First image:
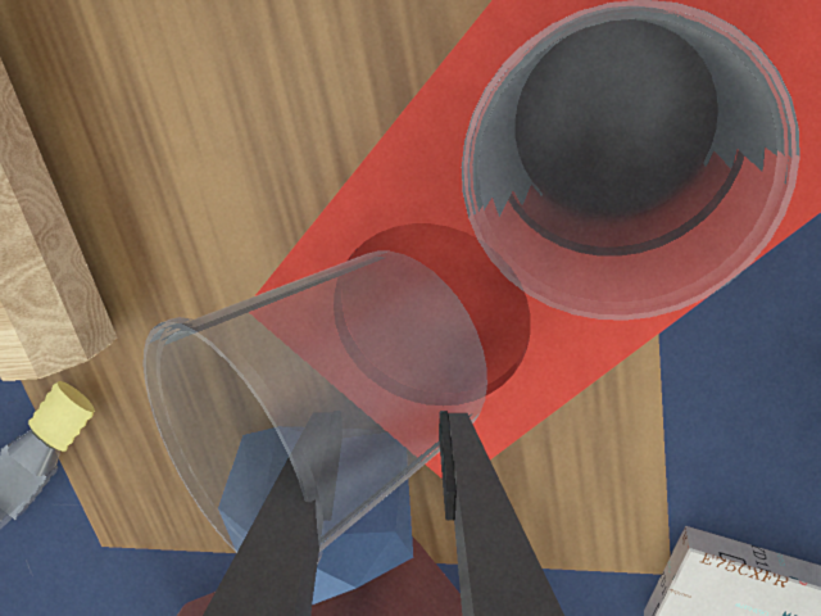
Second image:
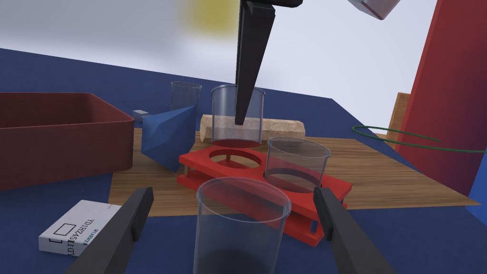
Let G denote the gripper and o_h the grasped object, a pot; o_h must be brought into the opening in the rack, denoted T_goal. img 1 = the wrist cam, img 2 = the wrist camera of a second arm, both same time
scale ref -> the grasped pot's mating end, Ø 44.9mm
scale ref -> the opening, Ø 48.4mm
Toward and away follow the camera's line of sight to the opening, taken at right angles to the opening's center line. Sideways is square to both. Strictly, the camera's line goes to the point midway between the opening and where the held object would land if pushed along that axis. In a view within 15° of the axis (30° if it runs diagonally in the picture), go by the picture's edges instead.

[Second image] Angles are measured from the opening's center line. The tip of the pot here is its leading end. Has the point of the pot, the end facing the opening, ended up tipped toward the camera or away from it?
Toward the camera

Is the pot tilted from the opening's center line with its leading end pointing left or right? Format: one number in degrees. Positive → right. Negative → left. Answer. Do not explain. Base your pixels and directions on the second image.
6

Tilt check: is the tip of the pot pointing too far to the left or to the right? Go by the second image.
right

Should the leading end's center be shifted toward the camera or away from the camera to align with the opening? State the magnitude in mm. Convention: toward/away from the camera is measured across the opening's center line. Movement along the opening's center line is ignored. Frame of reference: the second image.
toward, 2.2 mm
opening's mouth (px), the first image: [428, 320]
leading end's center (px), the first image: [405, 346]
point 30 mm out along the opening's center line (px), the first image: [394, 385]
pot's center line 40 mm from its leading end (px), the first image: [258, 433]
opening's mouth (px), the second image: [235, 158]
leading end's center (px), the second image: [236, 144]
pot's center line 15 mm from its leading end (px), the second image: [237, 127]
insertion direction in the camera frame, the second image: [-0.14, 0.95, 0.27]
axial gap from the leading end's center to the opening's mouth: 12.9 mm
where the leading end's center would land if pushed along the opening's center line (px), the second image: [234, 157]
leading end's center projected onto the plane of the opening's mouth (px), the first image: [419, 321]
